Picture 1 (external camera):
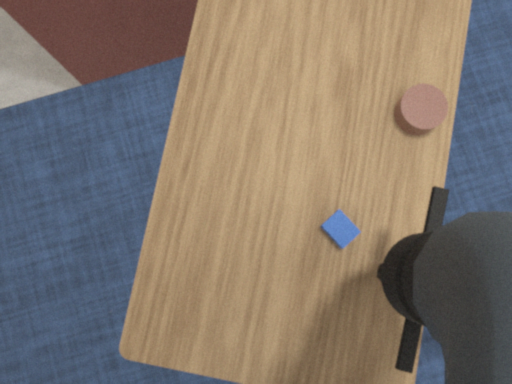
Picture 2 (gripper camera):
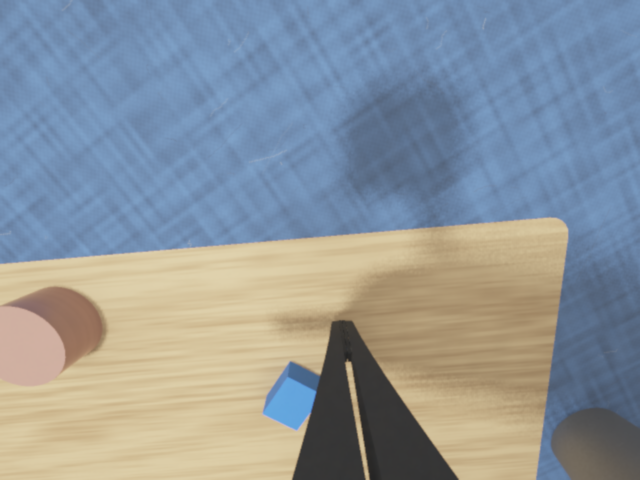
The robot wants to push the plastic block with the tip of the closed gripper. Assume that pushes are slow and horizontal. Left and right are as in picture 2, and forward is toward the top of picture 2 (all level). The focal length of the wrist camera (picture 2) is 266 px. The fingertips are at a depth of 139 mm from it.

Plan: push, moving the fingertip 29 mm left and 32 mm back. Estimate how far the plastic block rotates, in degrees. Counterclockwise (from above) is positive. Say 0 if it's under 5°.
27

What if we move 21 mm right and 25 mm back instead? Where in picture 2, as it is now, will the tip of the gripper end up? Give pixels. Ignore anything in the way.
(379, 365)

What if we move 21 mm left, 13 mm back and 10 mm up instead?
(301, 358)
